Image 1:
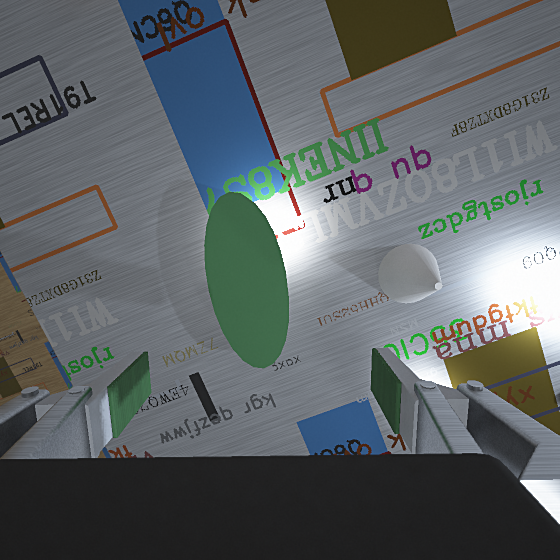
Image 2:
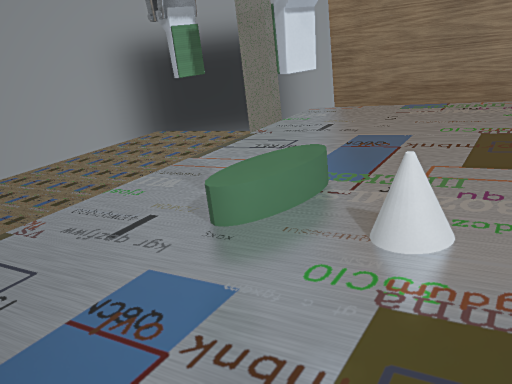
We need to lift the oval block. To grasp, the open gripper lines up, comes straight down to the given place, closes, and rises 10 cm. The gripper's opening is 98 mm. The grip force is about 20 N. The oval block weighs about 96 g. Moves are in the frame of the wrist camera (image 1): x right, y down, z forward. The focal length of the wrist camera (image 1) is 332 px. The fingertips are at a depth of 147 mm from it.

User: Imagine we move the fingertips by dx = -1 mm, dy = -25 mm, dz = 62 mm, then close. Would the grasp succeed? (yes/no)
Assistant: yes
